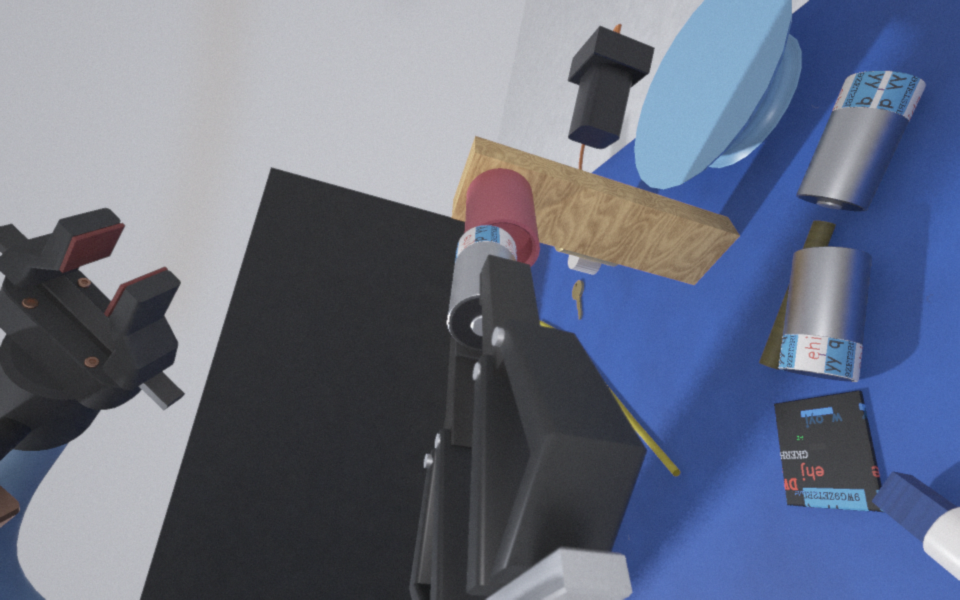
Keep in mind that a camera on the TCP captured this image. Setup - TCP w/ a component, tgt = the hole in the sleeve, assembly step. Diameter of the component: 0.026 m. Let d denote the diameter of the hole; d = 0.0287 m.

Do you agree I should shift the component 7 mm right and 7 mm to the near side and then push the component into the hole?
No. That move goes the wrong way. Tilt the component's back end 9° to the far side, pivoting on its leading end. Shift the component 7 mm right and 7 mm to the far side. Then guide it straight in.
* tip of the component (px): (486, 251)
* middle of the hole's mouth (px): (501, 250)
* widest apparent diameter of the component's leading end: 59 px
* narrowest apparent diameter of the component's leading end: 51 px
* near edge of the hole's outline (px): (501, 225)
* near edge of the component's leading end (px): (485, 224)
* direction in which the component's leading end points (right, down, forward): [0.02, -0.58, 0.81]
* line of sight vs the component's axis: 31°
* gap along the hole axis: 9 mm
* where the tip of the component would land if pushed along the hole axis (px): (486, 238)
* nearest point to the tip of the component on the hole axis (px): (502, 263)
